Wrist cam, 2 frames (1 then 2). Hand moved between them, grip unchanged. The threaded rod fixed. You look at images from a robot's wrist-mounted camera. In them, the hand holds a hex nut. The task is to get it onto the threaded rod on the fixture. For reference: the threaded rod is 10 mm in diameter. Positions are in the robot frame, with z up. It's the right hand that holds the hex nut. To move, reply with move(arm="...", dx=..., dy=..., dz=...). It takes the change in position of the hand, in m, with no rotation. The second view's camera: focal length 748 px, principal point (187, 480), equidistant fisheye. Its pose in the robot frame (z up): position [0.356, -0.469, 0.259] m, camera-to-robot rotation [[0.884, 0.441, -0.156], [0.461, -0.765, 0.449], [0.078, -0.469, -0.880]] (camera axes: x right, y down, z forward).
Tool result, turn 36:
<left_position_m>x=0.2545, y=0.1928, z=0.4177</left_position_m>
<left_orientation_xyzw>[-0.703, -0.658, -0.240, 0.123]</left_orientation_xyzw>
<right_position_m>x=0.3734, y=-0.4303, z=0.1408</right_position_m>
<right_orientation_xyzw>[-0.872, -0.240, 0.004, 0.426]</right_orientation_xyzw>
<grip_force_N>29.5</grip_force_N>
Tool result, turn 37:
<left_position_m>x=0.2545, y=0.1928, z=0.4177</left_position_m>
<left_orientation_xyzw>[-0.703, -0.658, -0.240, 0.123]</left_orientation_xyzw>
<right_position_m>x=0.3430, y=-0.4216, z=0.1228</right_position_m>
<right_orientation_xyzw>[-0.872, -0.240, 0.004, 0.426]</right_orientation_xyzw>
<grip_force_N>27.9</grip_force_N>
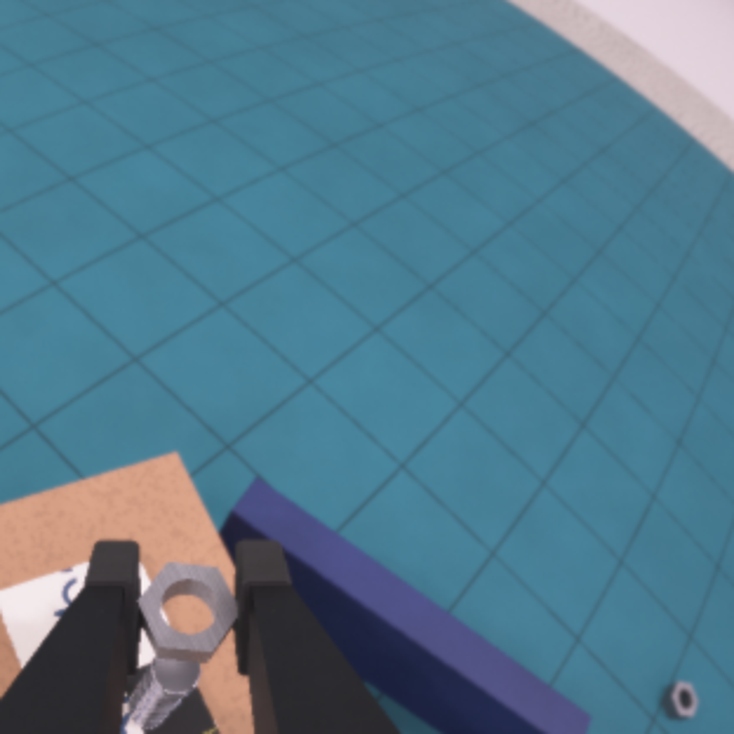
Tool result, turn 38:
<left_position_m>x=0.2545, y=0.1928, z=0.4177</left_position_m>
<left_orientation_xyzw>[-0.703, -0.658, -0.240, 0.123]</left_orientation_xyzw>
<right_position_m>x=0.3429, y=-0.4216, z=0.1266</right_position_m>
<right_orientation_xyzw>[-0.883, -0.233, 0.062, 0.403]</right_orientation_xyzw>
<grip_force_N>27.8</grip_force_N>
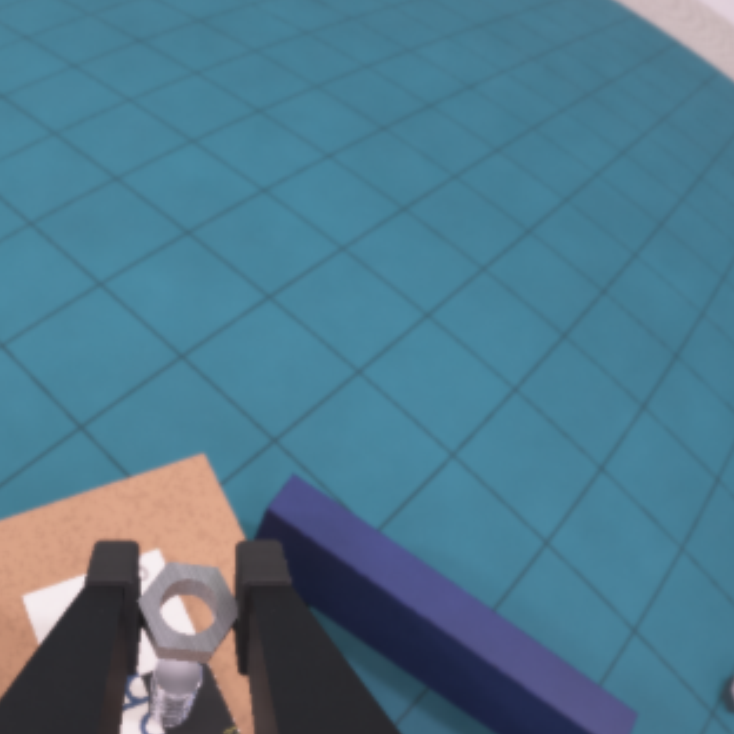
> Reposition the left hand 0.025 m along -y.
move(arm="left", dx=0.0000, dy=-0.0250, dz=0.0000)

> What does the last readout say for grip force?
27.8 N

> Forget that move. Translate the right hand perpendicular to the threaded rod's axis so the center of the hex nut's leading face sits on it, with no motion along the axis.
move(arm="right", dx=0.0030, dy=-0.0071, dz=0.0000)
